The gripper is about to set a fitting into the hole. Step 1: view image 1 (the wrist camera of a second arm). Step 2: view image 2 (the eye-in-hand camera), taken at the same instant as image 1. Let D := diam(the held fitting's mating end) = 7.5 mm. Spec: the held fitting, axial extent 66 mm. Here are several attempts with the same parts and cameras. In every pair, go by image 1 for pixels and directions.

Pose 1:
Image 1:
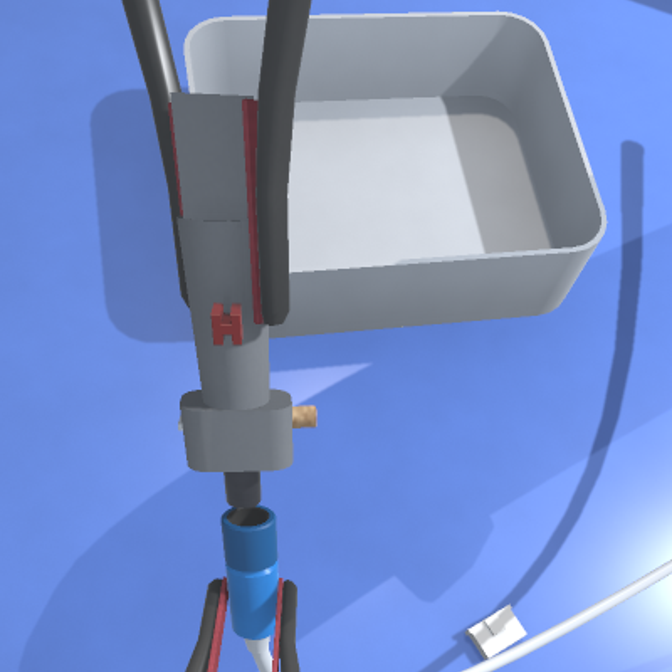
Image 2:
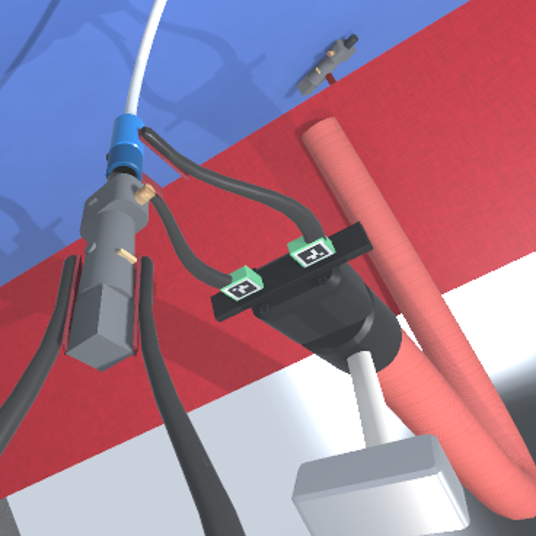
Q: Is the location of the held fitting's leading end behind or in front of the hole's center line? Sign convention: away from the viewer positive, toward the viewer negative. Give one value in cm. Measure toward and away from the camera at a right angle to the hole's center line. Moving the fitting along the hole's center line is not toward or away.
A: +0.15
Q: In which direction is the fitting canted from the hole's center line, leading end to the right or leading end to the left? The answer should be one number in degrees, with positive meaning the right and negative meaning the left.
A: 0
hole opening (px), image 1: (248, 516)
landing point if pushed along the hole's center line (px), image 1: (244, 513)

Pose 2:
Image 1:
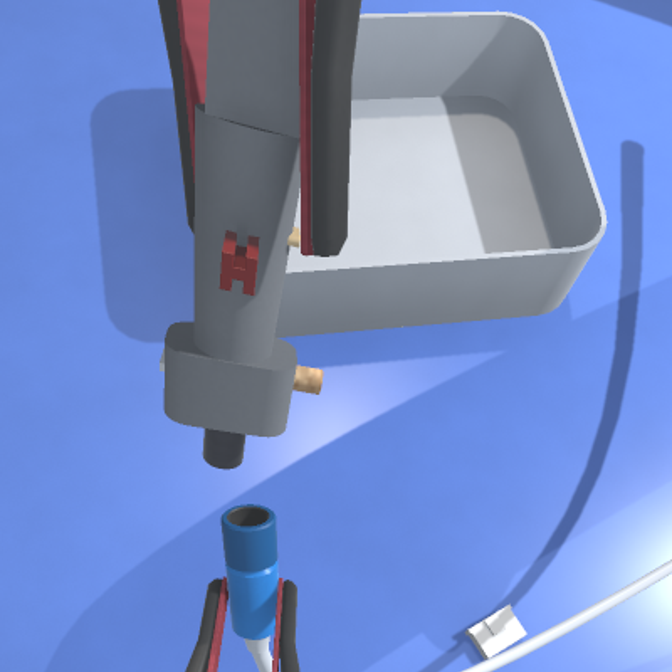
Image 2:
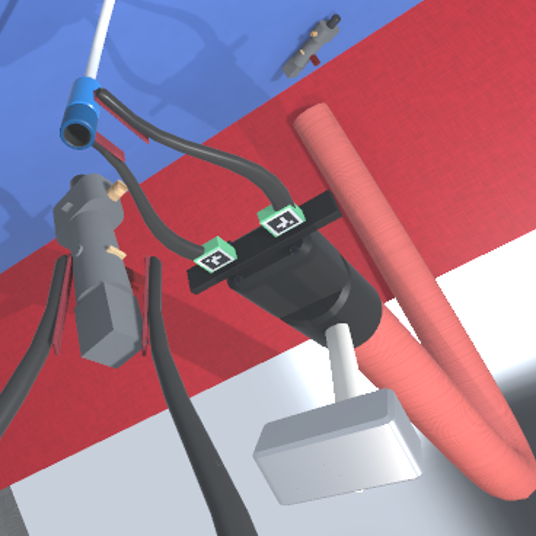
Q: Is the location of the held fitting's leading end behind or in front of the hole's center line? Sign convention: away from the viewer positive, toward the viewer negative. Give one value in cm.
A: -0.67
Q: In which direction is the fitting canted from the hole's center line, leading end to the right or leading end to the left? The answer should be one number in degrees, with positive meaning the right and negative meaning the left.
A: -9
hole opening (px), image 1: (248, 516)
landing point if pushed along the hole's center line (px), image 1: (229, 532)
